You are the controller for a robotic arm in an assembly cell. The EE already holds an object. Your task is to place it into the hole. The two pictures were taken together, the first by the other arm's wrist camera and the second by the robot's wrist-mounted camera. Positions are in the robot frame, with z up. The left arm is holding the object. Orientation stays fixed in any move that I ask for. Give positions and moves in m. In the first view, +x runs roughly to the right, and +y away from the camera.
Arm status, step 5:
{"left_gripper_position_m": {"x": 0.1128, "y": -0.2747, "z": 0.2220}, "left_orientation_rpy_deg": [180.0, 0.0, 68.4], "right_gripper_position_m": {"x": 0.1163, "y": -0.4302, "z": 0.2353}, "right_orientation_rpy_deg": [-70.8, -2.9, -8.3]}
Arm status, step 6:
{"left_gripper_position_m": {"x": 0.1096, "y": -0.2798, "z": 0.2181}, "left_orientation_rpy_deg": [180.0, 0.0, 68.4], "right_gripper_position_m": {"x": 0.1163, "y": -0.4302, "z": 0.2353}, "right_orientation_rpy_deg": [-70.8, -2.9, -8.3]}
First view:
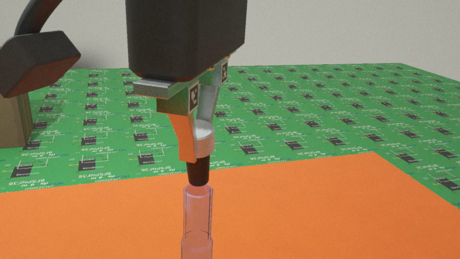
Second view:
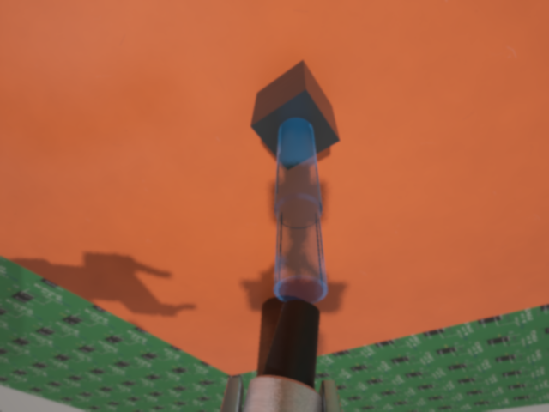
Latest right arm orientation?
[-70.8, -2.9, -8.3]
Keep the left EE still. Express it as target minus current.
{"x": 0.0000, "y": 0.0000, "z": 0.0000}
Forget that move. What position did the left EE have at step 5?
{"x": 0.1128, "y": -0.2747, "z": 0.2220}
